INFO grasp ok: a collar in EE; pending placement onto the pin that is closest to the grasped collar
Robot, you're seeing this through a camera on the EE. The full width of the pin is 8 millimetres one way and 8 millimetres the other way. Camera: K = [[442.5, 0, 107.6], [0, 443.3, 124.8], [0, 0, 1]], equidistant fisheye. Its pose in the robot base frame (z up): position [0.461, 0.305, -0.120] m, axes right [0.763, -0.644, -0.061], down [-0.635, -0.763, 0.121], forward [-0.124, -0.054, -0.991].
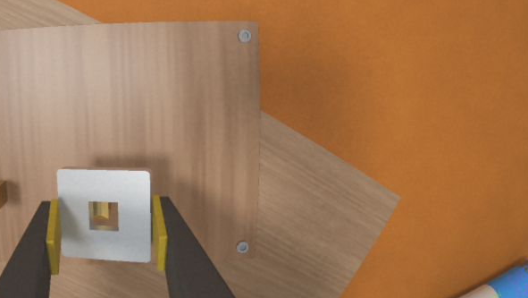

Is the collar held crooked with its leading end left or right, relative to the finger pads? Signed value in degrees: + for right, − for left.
+16

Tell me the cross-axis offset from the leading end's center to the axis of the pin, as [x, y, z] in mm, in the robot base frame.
[-3.5, 2.2, 0.0]

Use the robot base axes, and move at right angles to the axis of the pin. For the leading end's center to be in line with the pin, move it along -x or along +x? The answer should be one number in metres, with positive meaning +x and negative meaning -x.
-0.0035

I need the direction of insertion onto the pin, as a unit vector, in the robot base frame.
[0.00, 0.00, -1.00]

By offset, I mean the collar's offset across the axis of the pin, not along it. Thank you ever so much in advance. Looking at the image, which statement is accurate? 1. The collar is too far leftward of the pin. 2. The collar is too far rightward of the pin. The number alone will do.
2

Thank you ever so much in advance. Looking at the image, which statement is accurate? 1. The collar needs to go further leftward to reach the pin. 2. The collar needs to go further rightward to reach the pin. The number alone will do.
1

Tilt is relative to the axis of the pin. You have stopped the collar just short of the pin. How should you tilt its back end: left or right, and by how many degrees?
Right, 11°

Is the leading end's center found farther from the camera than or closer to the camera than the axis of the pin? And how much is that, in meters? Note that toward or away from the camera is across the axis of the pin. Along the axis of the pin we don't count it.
Closer, 0.0015 m

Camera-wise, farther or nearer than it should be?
Nearer

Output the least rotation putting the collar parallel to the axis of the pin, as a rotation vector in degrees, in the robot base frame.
[8, 8, 0]

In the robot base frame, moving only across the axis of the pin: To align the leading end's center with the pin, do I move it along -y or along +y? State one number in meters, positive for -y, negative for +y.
-0.0022
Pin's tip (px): (95, 209)
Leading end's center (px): (107, 211)
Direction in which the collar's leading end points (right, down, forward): [0.26, -0.11, 0.96]
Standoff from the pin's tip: 0.0044 m
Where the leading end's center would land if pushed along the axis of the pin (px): (108, 207)
